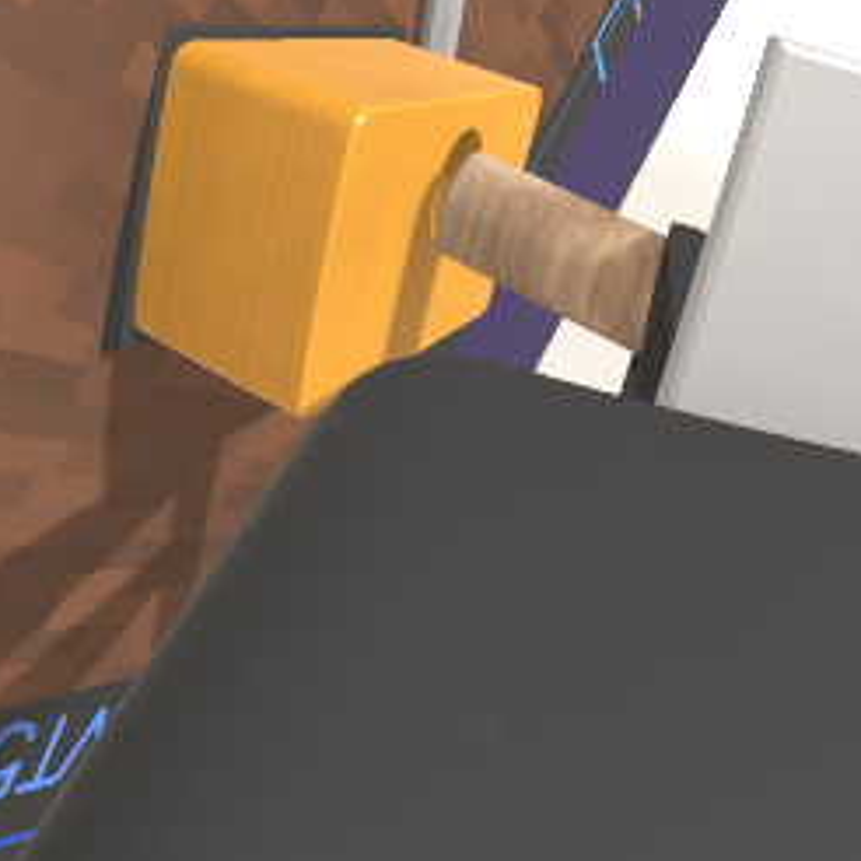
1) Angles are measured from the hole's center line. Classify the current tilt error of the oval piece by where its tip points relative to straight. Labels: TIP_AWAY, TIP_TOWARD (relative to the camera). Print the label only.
TIP_AWAY
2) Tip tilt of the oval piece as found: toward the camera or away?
As found, the tip is tilted 7° away from the camera.
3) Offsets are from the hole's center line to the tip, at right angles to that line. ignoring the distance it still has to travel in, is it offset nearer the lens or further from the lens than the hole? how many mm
nearer the lens, 7.3 mm
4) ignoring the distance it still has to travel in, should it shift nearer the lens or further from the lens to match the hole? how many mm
further from the lens, 7.3 mm
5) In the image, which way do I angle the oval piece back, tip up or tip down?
Tip down
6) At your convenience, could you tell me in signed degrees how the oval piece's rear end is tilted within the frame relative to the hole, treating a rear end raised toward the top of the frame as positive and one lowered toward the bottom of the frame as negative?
-5°
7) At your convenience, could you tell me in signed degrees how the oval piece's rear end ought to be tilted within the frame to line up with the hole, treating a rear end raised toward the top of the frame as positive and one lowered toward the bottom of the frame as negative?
+5°
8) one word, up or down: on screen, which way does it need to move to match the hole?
up
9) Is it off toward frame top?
No
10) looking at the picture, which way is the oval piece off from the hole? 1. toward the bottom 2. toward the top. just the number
1
